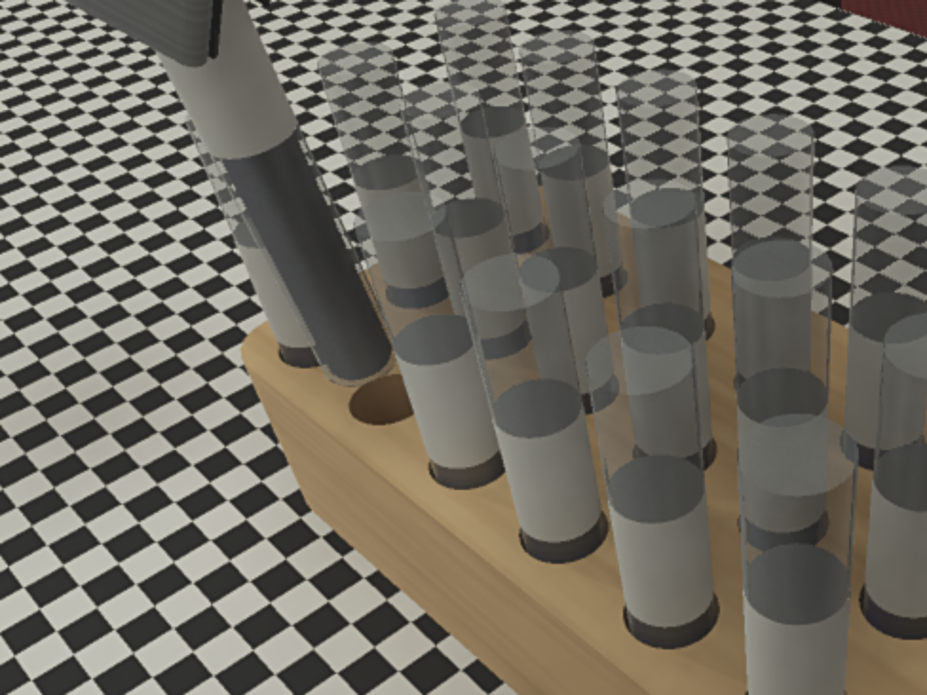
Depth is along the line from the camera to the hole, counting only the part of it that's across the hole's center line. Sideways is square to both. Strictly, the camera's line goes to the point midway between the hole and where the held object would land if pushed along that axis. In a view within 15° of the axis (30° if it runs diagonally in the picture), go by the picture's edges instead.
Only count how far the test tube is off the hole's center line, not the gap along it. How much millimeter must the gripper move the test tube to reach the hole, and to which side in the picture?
2.4 mm to the right
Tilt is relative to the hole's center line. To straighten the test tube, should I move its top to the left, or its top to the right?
Top to the right
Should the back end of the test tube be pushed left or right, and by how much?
Right, 5°
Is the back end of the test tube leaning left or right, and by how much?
Left, 5°
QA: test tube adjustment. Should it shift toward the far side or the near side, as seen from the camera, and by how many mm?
Far side, 6.6 mm
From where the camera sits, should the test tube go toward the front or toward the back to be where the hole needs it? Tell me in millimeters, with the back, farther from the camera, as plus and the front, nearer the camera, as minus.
+6.6 mm
